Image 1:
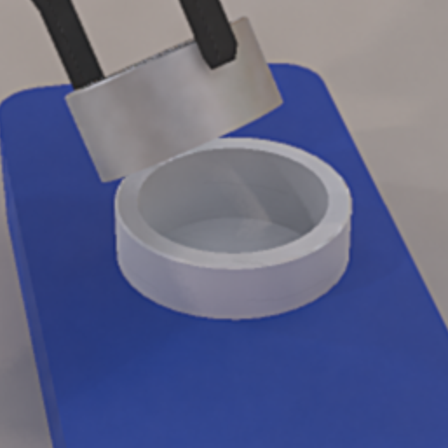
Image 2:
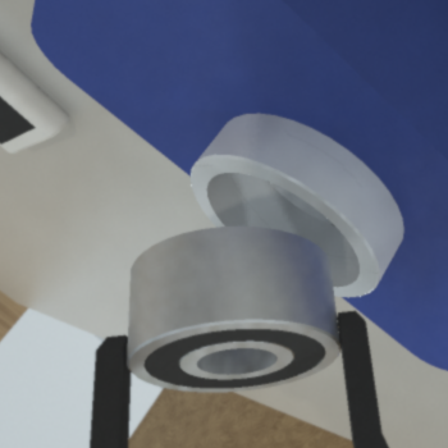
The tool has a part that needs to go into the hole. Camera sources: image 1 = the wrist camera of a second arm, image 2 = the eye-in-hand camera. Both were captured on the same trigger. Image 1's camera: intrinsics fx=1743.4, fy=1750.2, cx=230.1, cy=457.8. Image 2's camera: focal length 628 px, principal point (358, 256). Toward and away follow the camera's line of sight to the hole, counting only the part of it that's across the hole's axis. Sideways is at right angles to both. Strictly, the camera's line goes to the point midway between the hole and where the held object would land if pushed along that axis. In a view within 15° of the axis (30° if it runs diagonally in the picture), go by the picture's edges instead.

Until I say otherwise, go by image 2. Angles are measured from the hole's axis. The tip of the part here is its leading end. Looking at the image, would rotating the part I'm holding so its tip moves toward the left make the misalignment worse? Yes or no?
Yes
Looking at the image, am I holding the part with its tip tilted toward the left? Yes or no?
Yes
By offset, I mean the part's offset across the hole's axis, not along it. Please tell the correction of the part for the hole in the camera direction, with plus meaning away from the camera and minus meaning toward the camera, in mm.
+8.2 mm
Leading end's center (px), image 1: (192, 141)
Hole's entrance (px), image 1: (233, 198)
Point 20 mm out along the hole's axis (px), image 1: (233, 87)
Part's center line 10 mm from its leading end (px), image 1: (165, 79)
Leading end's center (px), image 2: (233, 276)
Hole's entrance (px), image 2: (282, 234)
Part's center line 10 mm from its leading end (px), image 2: (236, 337)
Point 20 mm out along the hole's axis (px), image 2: (219, 328)
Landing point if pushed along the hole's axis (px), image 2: (280, 208)
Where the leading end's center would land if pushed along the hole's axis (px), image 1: (193, 218)
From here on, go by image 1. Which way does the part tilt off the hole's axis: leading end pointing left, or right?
Right
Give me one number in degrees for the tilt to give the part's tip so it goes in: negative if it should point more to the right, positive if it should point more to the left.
+22.9°
